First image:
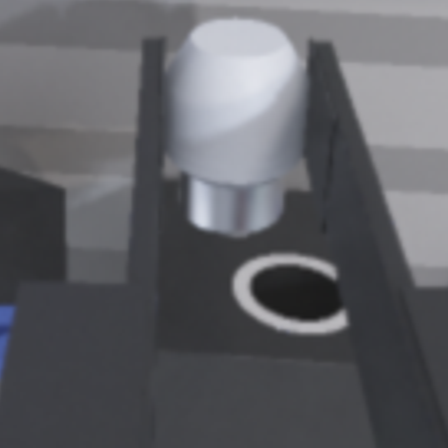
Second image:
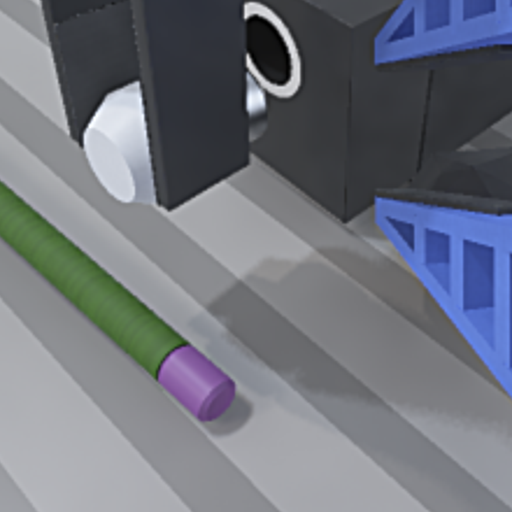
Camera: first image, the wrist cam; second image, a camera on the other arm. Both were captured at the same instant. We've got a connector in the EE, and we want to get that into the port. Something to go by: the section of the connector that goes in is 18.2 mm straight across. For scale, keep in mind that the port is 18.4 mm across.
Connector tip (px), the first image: (230, 215)
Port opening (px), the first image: (297, 291)
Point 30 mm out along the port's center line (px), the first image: (320, 148)
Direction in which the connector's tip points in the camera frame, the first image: [-0.02, 0.90, 0.44]
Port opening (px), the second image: (267, 50)
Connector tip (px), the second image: (247, 94)
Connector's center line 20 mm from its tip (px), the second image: (170, 133)
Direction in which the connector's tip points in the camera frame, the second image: [0.64, -0.44, 0.62]
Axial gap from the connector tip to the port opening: 0.018 m
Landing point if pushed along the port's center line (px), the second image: (308, 63)
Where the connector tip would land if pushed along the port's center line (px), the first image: (219, 298)
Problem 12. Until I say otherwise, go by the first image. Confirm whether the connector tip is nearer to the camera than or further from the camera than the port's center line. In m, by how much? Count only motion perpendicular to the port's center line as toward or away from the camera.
0.006 m nearer
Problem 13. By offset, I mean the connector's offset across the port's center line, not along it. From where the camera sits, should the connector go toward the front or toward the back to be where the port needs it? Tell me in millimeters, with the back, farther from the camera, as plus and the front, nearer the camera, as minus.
+6 mm
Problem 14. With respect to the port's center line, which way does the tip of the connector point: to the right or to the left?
Right
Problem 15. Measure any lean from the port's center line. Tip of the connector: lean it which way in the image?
Left
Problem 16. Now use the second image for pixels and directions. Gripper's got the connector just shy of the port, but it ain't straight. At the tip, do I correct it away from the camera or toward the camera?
Toward
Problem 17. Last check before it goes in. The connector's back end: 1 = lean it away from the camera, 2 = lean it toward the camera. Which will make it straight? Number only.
1
